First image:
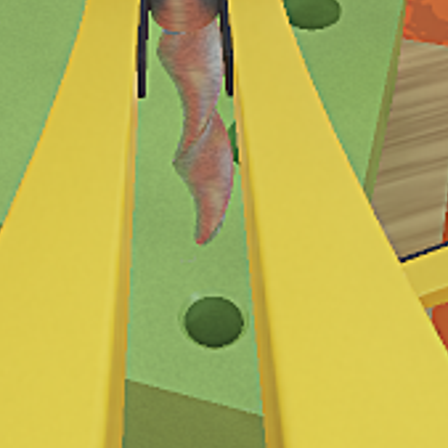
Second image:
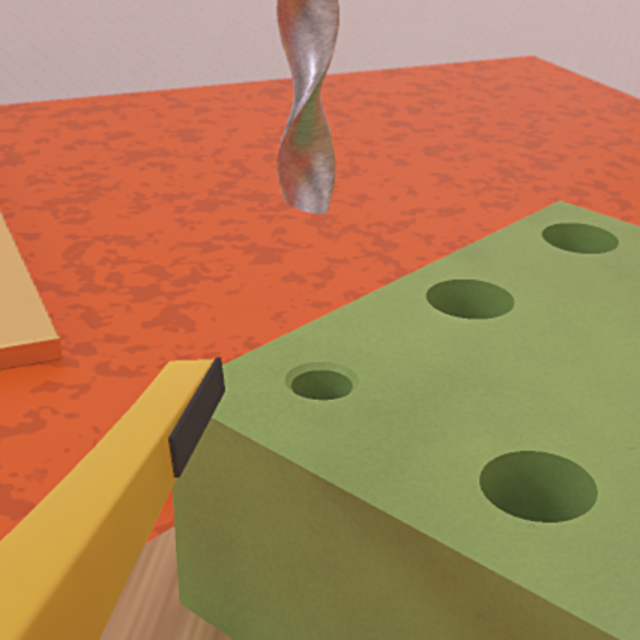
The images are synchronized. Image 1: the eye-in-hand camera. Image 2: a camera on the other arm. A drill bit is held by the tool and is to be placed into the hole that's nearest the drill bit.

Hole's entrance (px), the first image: (213, 317)
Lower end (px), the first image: (210, 222)
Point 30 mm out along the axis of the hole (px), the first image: (213, 200)
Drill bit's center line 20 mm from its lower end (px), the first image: (199, 133)
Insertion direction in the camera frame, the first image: [0.04, 0.79, 0.62]
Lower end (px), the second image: (305, 206)
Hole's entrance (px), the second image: (322, 380)
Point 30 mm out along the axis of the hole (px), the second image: (325, 207)
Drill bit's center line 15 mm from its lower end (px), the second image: (307, 106)
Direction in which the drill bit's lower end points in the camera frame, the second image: [-0.07, 0.90, 0.42]
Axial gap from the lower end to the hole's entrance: 29.3 mm
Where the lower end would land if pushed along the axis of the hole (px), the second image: (303, 373)
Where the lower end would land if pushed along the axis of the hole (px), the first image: (210, 336)
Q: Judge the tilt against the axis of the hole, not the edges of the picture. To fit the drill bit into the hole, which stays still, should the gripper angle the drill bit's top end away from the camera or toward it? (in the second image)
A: Angle the top end 4 degrees toward the camera.
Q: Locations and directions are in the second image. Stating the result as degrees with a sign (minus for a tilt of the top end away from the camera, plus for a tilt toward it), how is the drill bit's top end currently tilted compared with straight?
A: -4°
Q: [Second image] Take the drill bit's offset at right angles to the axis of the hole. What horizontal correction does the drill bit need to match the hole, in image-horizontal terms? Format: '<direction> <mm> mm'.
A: right 3.0 mm
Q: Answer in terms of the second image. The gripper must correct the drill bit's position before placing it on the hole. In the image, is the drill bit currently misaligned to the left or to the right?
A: To the left
